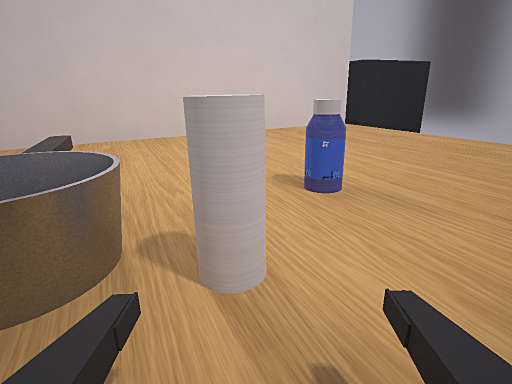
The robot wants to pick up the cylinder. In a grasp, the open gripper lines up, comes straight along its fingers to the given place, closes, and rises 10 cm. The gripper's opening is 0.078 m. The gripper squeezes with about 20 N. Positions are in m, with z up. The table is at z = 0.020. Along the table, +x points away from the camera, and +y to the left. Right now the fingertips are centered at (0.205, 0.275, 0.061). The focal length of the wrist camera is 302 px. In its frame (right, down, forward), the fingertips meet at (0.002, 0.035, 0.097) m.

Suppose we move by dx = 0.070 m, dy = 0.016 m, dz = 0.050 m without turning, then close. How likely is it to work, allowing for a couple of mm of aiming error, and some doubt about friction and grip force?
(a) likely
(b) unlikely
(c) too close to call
c
